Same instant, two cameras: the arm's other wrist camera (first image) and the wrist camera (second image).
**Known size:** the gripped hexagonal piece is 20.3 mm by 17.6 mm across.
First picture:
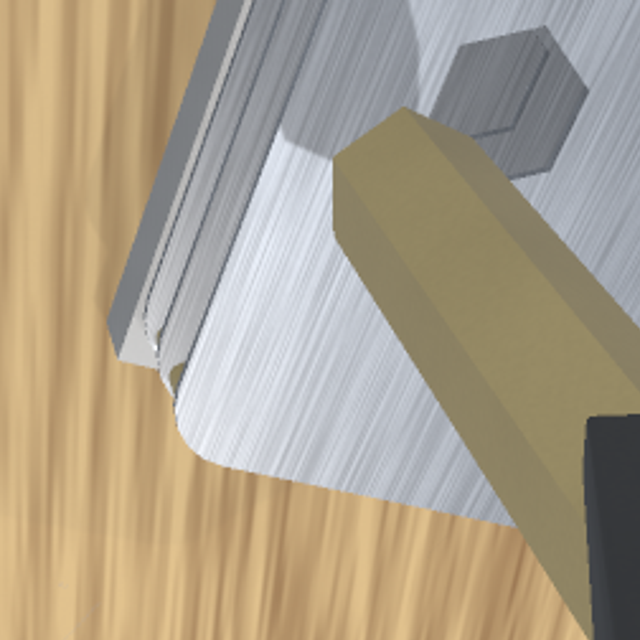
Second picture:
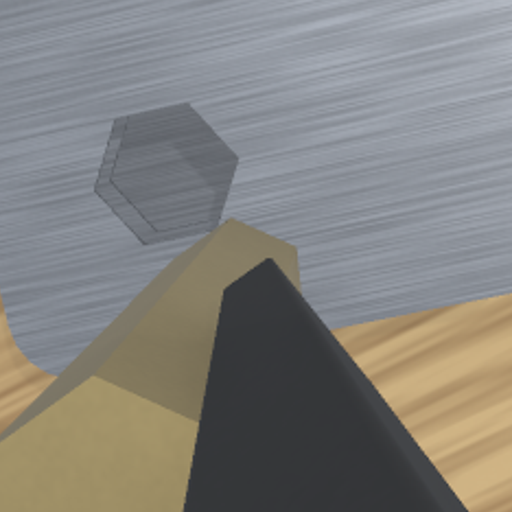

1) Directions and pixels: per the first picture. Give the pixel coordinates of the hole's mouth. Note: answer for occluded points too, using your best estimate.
(506, 110)
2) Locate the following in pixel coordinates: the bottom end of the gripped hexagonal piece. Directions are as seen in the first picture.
(402, 187)
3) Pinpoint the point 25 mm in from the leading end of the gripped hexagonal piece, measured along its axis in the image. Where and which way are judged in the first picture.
(472, 281)
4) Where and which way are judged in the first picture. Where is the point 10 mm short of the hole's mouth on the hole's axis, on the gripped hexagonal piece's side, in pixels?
(533, 139)
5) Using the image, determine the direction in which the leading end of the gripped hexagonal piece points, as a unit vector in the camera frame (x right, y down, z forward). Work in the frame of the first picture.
[-0.26, -0.62, 0.74]
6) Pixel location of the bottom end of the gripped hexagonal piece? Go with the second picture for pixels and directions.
(238, 288)
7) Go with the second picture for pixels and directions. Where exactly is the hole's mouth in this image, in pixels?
(165, 174)
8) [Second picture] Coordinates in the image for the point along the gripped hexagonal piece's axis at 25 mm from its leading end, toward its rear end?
(222, 317)
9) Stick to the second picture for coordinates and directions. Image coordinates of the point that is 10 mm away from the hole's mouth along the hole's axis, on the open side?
(157, 181)
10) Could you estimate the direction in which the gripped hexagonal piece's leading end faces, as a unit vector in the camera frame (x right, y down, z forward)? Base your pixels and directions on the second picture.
[0.10, -0.12, 0.99]
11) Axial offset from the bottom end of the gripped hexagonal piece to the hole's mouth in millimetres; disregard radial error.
16.1 mm
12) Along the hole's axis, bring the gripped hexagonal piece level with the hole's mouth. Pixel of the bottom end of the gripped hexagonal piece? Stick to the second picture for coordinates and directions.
(246, 270)
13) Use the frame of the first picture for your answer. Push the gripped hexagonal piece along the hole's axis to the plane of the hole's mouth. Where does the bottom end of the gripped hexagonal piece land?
(366, 136)
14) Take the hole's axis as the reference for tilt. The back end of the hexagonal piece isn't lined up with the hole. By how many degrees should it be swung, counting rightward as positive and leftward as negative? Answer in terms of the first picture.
-2°
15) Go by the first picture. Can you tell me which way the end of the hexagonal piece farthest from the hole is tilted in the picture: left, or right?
Right
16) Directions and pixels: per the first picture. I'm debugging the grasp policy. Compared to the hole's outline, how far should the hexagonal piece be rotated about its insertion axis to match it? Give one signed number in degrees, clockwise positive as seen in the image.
24°
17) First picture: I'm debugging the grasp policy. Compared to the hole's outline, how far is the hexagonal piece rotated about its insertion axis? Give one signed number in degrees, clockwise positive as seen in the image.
-24°
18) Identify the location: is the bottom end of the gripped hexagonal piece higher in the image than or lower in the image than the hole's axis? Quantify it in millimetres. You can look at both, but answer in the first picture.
1.8 mm lower
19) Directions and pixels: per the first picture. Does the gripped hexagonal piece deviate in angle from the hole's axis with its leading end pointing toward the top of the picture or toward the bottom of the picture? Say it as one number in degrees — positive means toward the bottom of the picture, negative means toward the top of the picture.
-1
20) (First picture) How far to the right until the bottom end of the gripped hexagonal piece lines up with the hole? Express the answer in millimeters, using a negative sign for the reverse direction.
+18.9
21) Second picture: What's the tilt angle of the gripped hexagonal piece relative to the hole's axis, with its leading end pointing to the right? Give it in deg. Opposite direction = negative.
0
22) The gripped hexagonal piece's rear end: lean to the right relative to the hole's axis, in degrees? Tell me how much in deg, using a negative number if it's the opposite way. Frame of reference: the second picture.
0
